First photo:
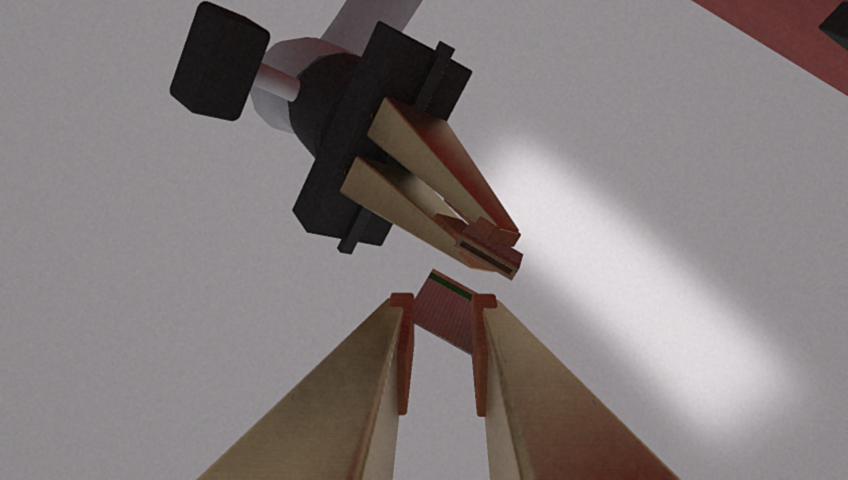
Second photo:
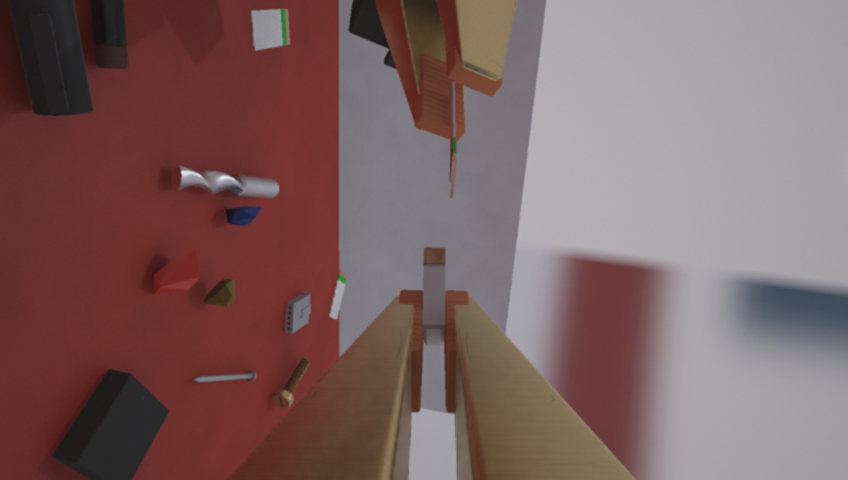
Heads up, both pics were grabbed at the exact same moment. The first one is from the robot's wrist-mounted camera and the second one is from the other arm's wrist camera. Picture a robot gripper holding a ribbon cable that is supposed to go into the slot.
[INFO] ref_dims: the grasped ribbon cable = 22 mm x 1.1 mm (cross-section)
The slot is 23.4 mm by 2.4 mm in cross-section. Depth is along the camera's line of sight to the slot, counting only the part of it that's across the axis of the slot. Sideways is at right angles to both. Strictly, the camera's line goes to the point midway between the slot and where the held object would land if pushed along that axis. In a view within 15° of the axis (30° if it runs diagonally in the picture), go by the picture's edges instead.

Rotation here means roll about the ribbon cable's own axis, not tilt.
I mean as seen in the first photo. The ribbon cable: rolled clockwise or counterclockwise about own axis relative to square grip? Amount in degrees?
clockwise, 27°

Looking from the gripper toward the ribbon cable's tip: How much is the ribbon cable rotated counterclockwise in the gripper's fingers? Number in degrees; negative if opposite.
-27

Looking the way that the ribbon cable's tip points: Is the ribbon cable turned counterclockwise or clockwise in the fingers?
clockwise

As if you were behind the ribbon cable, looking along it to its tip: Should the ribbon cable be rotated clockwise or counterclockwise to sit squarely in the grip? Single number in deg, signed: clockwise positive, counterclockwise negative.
-27
